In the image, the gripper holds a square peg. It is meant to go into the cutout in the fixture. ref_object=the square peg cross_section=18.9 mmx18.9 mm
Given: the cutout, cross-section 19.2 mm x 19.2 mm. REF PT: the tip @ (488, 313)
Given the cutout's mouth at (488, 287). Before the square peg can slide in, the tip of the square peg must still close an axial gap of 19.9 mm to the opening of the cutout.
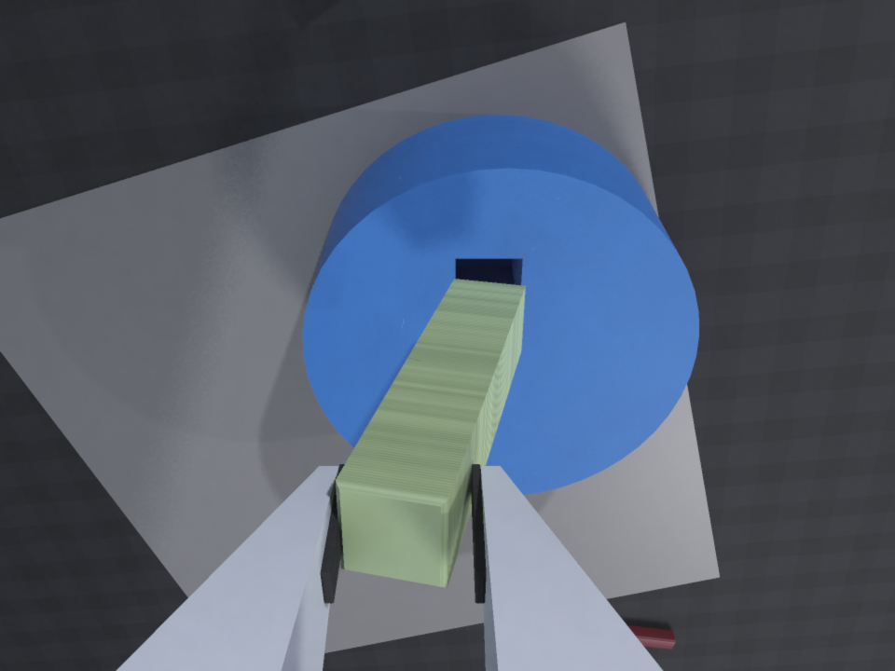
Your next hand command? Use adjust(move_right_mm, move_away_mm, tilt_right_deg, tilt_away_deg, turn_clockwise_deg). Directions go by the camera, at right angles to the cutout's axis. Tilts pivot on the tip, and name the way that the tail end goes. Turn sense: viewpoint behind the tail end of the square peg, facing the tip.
adjust(0.4, 3.6, 12, 8, 0)
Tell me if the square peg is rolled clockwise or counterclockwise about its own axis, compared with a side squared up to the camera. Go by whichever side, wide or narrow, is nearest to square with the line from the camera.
Counterclockwise
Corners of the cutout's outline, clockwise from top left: (455, 258), (522, 258), (519, 315), (455, 315)
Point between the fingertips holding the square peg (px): (410, 477)
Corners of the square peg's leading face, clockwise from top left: (458, 281), (522, 287), (518, 345), (457, 338)
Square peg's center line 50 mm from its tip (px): (446, 410)
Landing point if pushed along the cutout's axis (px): (485, 277)
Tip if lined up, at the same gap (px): (491, 324)
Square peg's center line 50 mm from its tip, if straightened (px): (499, 436)
